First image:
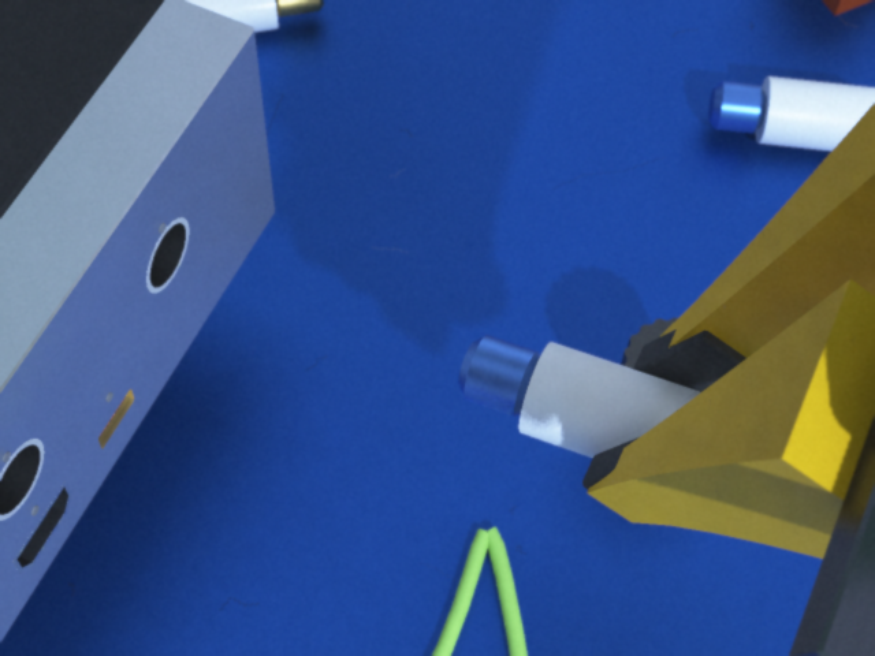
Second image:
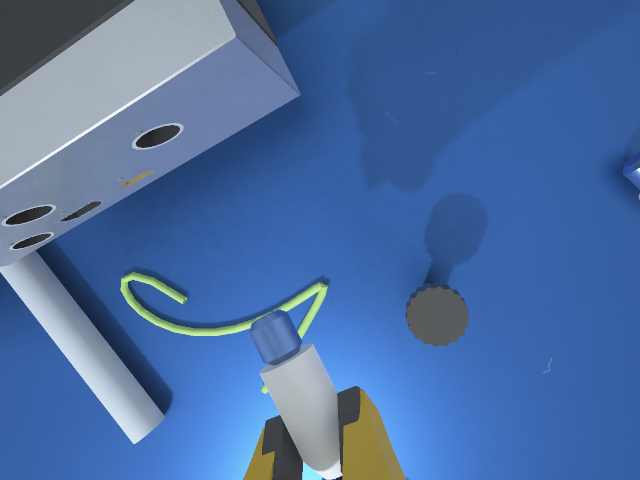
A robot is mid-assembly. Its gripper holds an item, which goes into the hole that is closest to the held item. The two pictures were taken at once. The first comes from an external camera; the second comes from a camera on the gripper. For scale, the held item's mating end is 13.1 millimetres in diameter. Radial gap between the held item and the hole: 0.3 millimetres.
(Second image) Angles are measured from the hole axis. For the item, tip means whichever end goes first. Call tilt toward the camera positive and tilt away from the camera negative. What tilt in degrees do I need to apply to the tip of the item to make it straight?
+5°
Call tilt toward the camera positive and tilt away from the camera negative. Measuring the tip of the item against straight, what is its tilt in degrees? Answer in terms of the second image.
-5°
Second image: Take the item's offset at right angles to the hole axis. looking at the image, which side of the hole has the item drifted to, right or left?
right
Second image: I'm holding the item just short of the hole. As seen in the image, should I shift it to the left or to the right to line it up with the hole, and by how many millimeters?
To the left, 4.2 mm
